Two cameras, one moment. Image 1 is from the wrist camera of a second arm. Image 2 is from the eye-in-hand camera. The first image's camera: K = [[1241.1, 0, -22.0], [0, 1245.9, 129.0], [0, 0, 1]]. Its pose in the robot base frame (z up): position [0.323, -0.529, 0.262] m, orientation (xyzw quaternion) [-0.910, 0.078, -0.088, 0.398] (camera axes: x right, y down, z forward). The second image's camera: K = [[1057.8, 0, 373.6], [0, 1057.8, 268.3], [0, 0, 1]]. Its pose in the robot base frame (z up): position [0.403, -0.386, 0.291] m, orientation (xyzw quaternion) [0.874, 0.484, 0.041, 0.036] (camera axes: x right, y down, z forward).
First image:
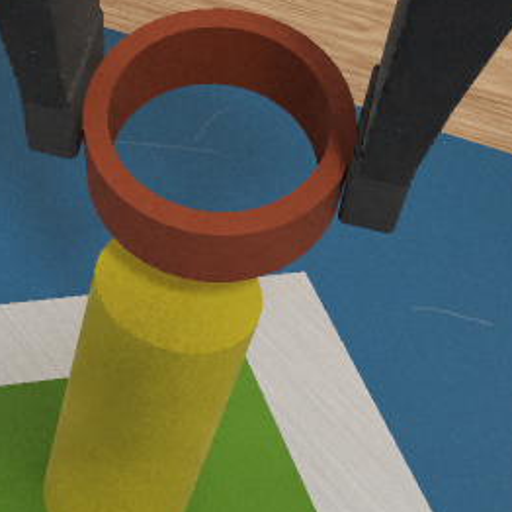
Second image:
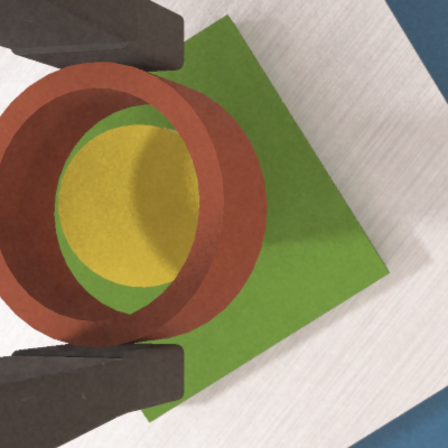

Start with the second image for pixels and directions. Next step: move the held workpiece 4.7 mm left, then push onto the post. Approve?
No. Swing the held workpiece's tail end 18° right and 6° toward the bottom of the picture, pivoting on its leading end. Then make that move, and guide it straight on.
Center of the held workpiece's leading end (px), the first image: (212, 168)
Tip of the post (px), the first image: (178, 285)
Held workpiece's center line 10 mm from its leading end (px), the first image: (216, 131)
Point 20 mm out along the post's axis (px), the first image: (207, 192)
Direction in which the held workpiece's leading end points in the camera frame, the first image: [0.11, 0.53, 0.84]
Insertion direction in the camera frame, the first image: [-0.10, 0.74, 0.67]
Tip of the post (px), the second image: (140, 206)
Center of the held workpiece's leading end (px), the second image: (147, 210)
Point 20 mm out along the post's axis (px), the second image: (114, 212)
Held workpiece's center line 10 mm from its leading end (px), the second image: (110, 206)
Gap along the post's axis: 20.5 mm
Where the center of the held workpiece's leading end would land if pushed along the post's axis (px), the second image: (169, 204)
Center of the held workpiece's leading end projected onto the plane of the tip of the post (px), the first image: (183, 263)
